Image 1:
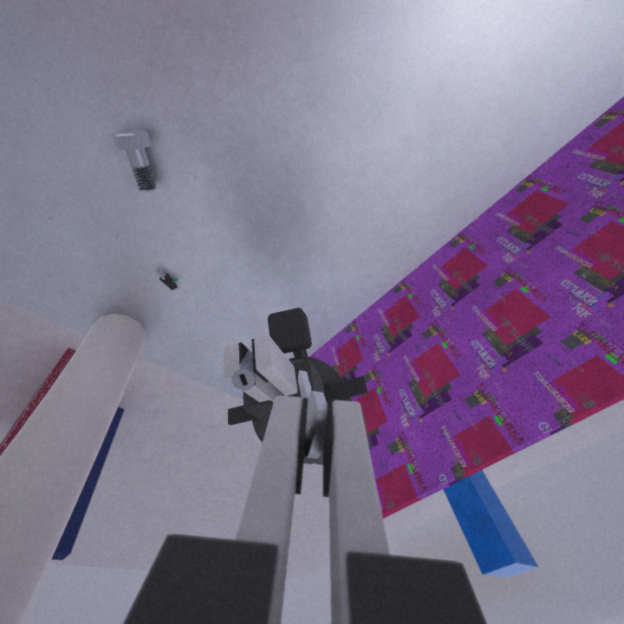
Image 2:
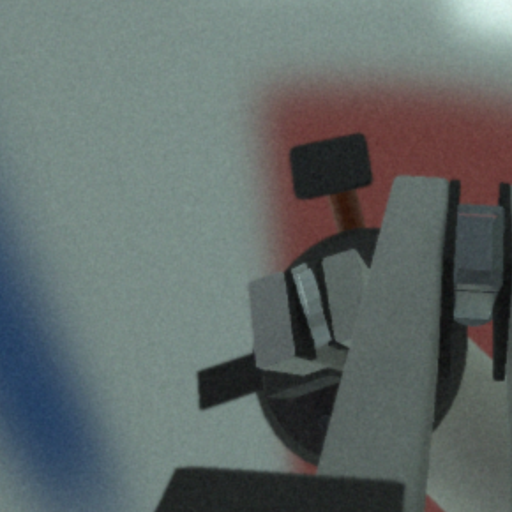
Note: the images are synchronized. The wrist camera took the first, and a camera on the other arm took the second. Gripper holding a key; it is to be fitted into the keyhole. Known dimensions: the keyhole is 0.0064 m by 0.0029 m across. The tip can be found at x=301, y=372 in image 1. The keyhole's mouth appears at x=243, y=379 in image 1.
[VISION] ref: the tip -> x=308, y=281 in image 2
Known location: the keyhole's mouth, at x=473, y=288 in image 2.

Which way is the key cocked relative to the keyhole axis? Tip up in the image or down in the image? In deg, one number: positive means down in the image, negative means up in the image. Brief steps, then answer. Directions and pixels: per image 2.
Tip at x=308, y=281
30 mm back along its center line: x=310, y=300
If it were straight, that would be at x=334, y=301
The difference has a component of 1.1 px up in the image
At about 4.79 px/mm, that's 1.1 / 4.79 = 0.2 mm
Its rear end leans asin(0.2 / 30) = 0° that way
Answer: 0
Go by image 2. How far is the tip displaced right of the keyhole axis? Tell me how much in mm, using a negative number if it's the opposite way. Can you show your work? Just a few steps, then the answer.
Tip at x=308, y=281, keyhole at x=473, y=288
Gap along the axis ≈ 9.3 mm
Pushed straight in, it lands at x=298, y=273
Its miss has a component of 176.1 px left
Scale that way ≈ 5.56 px/mm
Offset = 176.1 / 5.56 = 31.7 mm
Answer: -31.7
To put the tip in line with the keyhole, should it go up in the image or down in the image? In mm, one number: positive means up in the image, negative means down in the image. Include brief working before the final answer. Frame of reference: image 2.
Tip at x=308, y=281, keyhole at x=473, y=288
Gap along the axis ≈ 9.3 mm
Pushed straight in, it lands at x=298, y=273
Its miss has a component of 14.4 px up in the image
Scale that way ≈ 6.08 px/mm
Offset = 14.4 / 6.08 = 2.4 mm
Answer: -2.4
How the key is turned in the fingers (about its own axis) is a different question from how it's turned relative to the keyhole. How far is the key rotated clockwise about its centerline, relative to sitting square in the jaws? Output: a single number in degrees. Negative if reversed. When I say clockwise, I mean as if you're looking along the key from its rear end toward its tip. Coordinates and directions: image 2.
9
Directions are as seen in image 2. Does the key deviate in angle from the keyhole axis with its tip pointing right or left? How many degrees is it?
Right, 11 degrees
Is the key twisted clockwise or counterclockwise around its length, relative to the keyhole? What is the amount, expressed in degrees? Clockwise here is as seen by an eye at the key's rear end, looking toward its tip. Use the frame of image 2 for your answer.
Clockwise, 30 degrees
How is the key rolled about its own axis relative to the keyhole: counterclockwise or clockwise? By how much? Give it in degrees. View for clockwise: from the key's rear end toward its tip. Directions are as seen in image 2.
Clockwise, 30 degrees
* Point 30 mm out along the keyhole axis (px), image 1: x=225, y=415
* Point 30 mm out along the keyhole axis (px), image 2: x=470, y=308
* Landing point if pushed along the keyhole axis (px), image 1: x=302, y=363
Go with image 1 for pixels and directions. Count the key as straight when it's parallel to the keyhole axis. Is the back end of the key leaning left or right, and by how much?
Right, 9°
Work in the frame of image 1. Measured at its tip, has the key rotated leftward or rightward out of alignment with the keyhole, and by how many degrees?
Leftward, 9°
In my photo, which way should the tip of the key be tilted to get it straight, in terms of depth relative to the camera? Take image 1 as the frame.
Toward the camera
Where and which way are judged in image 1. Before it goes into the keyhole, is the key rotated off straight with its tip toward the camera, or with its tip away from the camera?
It's rotated with its tip away from the camera.
